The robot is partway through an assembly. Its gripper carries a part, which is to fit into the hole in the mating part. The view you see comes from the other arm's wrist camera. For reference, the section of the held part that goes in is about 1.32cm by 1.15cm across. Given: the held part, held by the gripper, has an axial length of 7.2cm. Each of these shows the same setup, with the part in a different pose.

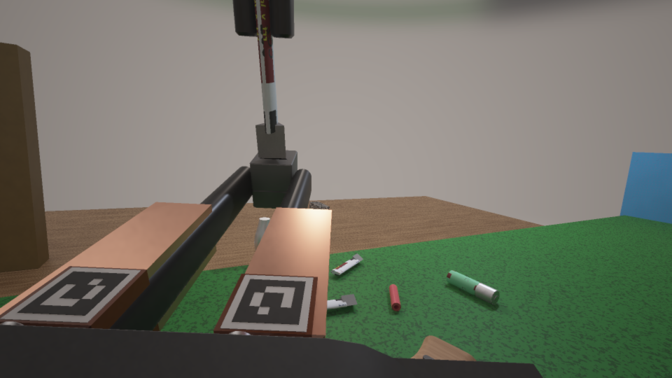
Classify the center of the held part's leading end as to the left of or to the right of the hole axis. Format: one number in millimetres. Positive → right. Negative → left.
-0.5

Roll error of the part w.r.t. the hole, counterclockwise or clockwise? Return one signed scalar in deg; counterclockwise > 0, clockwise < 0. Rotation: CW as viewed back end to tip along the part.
0

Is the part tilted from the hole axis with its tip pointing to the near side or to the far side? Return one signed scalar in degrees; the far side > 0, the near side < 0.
-1

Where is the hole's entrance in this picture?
[274, 156]

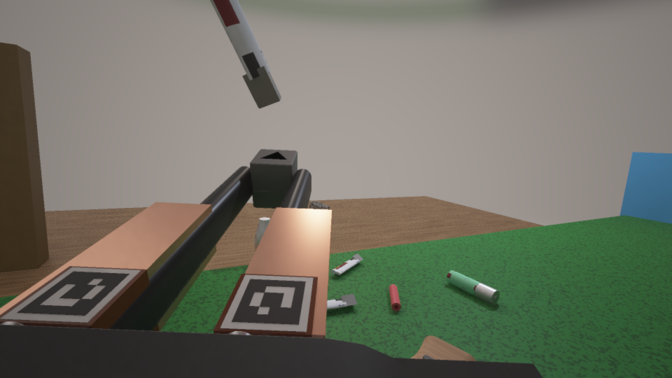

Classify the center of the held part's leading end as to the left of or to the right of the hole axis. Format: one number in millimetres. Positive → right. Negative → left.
+0.5

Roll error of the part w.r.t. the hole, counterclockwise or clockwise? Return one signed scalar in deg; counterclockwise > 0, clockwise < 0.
-22

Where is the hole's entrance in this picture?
[274, 156]

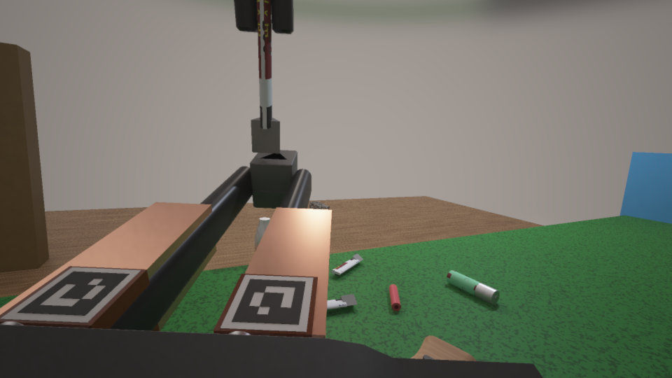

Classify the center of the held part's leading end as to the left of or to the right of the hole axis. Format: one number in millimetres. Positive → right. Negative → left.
-3.7

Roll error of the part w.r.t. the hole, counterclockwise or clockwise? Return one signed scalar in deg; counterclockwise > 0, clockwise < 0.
+6

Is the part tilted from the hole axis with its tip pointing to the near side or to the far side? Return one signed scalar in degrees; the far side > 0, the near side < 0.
+1

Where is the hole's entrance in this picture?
[274, 156]
